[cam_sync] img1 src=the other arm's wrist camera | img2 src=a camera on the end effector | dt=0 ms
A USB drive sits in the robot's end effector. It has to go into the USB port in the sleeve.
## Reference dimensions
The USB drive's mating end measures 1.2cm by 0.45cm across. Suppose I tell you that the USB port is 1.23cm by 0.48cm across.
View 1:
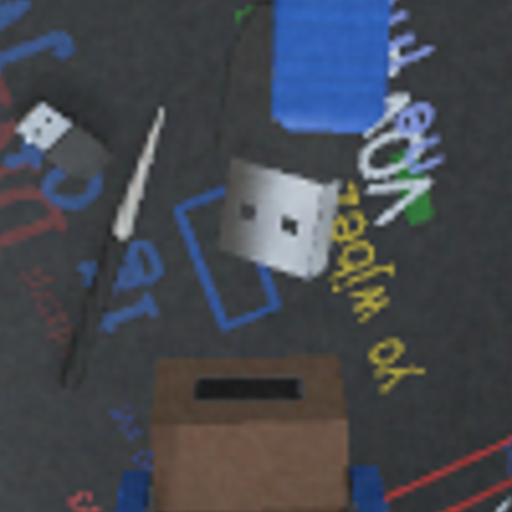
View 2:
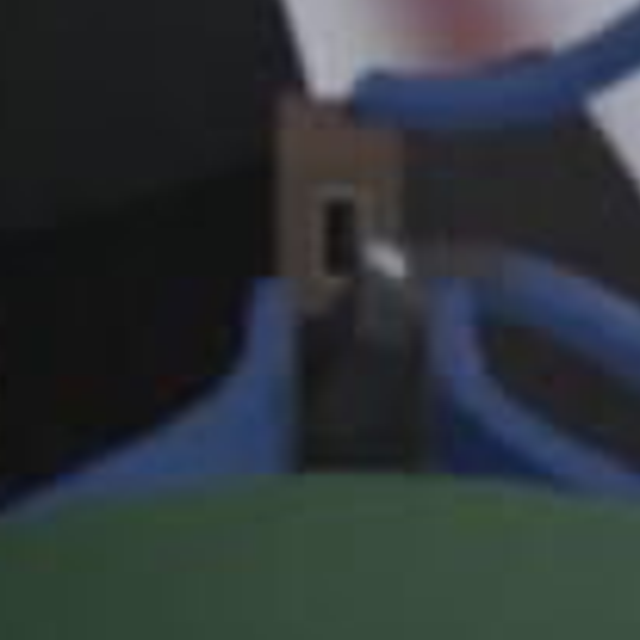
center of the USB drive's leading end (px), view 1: (270, 259)
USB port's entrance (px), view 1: (248, 389)
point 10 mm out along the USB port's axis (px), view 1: (247, 318)
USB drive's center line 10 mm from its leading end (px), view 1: (283, 178)
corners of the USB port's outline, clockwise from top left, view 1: (197, 379), (299, 377), (301, 398), (196, 400)
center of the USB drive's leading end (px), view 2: (360, 289)
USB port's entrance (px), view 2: (340, 239)
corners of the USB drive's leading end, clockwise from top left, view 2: (370, 239), (404, 257), (351, 339), (317, 321)
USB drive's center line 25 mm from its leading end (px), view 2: (357, 372)
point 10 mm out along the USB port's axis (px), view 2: (343, 275)
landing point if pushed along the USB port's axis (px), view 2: (353, 220)
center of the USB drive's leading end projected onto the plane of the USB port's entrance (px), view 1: (271, 395)
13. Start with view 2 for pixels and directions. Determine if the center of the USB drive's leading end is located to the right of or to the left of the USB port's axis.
right
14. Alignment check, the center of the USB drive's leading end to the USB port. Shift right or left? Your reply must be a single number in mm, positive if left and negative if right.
2
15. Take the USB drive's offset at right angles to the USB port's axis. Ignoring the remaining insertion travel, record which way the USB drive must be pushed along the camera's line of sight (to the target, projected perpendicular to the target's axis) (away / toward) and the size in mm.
Away, 3 mm
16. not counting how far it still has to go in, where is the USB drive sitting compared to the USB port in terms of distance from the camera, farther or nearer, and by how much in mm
nearer, 3 mm
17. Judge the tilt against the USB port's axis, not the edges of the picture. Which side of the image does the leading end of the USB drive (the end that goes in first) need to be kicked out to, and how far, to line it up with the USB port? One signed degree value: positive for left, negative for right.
3°
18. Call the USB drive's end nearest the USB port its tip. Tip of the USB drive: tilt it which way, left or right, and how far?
3° to the left
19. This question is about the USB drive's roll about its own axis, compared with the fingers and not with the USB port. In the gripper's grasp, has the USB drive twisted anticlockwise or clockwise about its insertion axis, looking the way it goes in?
Clockwise
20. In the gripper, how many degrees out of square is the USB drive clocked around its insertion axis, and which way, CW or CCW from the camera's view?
30° CW
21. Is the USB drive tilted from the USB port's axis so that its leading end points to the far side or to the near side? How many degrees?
far side, 9 deg
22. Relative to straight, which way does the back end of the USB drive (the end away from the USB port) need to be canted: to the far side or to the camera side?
Far side
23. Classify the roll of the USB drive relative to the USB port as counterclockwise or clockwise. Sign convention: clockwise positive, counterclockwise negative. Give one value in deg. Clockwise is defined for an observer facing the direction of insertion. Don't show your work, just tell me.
30
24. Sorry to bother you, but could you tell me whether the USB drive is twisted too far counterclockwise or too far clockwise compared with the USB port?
Clockwise
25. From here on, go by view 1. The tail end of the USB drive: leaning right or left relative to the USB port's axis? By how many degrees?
right, 9 deg
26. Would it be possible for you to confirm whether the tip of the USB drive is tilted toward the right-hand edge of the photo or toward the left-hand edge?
It is tilted toward the left-hand edge.
